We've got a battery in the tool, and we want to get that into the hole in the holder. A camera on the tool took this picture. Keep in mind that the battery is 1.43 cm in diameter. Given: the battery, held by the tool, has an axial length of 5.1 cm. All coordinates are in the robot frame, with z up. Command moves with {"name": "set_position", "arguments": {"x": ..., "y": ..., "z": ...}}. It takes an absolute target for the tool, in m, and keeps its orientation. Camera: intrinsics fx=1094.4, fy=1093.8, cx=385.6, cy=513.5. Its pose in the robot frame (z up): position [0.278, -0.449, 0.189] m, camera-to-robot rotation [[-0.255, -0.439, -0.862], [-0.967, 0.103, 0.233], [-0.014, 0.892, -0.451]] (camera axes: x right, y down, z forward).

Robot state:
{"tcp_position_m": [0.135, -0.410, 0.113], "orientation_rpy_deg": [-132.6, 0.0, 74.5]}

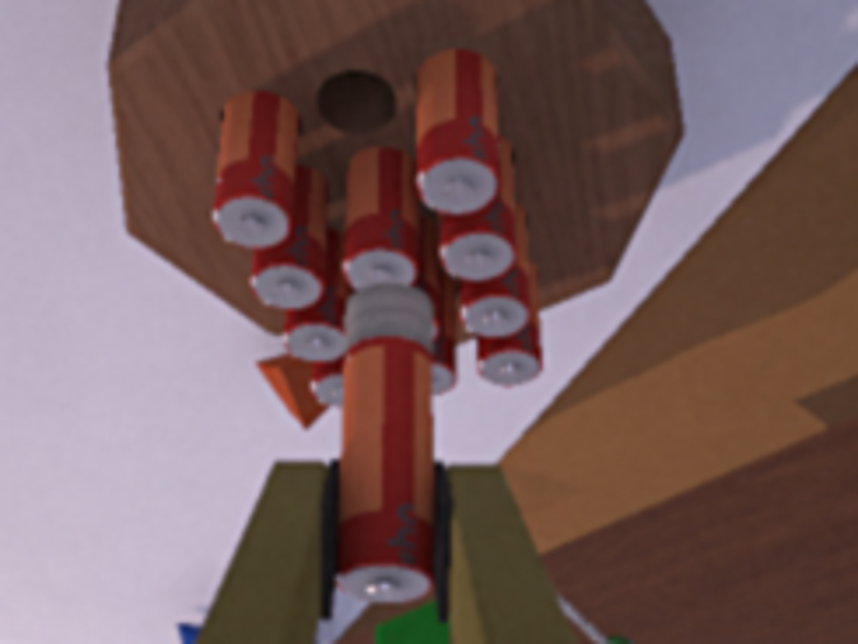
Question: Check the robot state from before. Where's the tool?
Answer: [0.135, -0.410, 0.113]

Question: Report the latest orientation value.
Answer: [-132.6, 0.0, 74.5]
